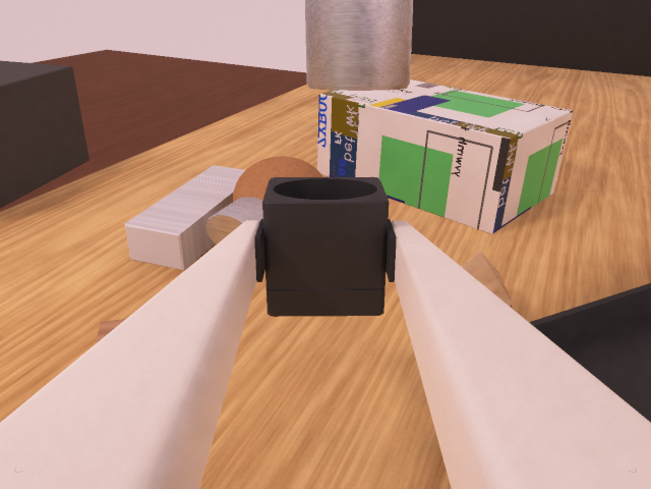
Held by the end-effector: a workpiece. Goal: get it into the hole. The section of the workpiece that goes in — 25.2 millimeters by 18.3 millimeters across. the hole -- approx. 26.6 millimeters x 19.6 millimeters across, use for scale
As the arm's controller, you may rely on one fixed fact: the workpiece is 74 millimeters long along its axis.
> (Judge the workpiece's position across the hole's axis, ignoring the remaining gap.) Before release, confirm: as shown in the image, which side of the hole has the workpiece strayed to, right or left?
Right
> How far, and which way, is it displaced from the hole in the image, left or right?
7.7 mm right
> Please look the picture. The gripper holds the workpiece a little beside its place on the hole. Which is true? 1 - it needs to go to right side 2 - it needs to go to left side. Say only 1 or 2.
2
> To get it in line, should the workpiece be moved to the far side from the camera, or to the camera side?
To the camera side, 2.3 mm.
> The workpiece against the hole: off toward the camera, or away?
away
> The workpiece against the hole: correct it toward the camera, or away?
toward the camera
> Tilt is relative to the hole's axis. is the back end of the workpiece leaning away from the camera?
yes
